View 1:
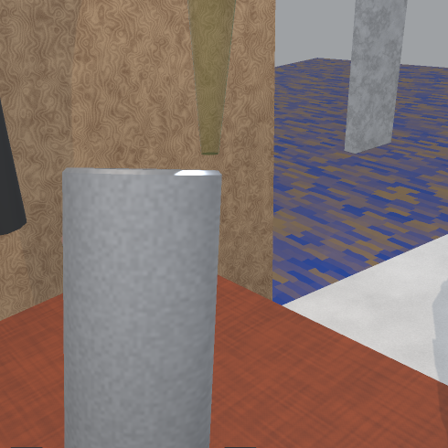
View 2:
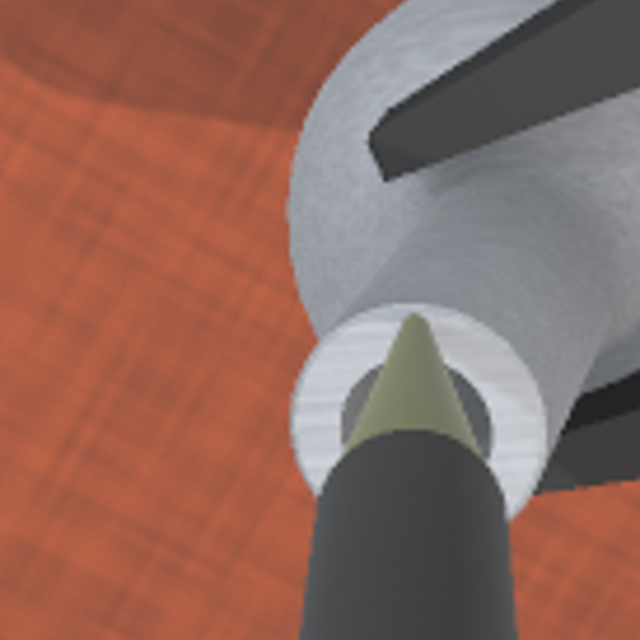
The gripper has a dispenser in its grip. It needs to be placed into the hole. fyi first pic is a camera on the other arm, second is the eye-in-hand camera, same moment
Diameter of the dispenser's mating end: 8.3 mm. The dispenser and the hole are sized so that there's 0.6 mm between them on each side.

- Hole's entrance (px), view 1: (141, 169)
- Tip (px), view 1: (209, 153)
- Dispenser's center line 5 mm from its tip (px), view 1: (210, 98)
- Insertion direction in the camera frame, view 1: [-0.02, 0.98, 0.18]
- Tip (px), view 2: (415, 327)
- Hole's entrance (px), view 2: (416, 431)
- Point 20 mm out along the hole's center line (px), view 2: (345, 545)
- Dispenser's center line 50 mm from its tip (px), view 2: (408, 631)
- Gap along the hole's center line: 2 mm
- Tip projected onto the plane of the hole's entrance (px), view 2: (420, 320)
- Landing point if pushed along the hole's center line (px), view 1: (209, 170)
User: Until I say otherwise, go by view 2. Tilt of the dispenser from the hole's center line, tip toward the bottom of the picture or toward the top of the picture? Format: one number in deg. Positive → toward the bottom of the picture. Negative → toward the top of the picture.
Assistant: 1.3
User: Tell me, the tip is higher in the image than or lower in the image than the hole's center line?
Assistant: Higher
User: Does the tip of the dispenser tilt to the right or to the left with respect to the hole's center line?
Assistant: Left
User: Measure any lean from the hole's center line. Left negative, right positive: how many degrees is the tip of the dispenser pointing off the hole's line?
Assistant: -10.7°
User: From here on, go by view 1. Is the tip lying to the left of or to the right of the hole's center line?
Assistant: Right
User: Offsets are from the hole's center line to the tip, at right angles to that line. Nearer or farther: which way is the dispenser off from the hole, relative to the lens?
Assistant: Nearer
